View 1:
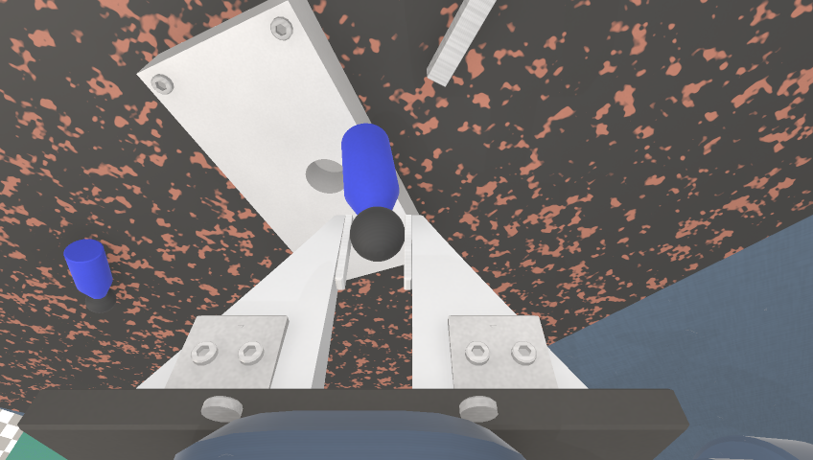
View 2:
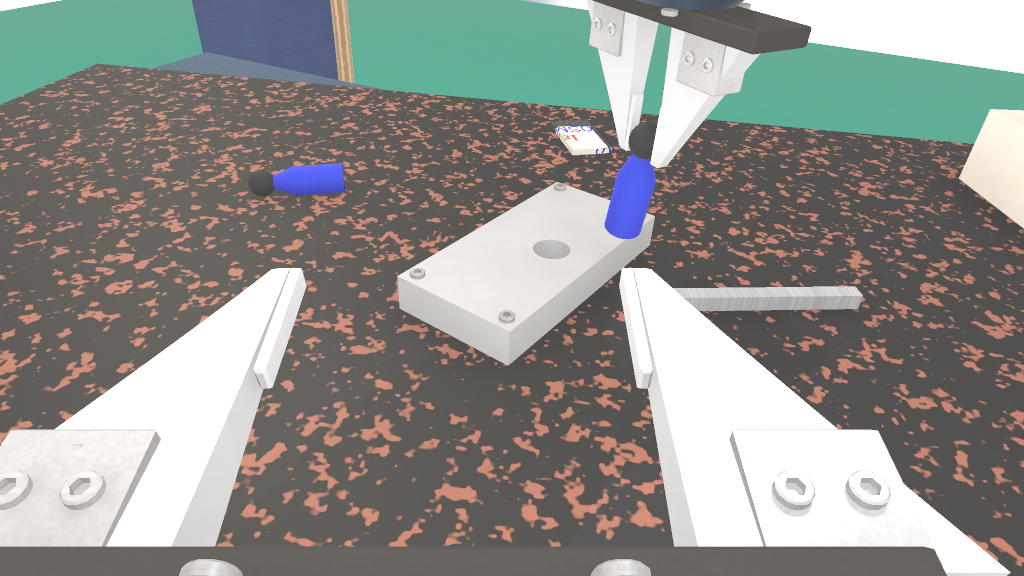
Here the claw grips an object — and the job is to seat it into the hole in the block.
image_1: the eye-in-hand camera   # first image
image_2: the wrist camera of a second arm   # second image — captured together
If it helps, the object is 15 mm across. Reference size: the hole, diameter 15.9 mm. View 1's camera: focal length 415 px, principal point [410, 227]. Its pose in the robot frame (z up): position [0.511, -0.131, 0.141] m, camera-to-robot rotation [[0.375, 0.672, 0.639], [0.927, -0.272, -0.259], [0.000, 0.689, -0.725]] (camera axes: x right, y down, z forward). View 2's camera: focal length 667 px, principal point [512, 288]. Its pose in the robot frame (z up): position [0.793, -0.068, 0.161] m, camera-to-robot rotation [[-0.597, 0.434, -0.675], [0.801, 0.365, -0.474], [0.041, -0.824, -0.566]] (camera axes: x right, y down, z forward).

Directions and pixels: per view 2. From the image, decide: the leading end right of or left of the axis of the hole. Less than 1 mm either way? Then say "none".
right
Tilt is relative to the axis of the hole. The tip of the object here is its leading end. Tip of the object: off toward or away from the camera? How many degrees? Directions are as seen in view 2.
Away, 6.8°
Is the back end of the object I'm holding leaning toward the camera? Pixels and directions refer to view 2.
Yes.
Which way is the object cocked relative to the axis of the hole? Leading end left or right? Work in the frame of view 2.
left
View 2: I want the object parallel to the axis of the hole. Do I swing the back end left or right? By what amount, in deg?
left, 5.3°
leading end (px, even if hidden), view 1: [365, 143]
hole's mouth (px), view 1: [327, 176]
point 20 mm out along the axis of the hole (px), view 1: [318, 212]
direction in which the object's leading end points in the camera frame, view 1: [-0.15, -0.68, 0.71]
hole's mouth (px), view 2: [551, 249]
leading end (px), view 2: [622, 228]
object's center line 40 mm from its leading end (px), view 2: [646, 142]
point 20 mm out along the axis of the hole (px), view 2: [555, 206]
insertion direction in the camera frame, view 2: [-0.04, 0.82, 0.57]
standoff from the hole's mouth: 13 mm
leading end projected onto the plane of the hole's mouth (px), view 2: [618, 255]
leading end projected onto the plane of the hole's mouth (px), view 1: [368, 123]
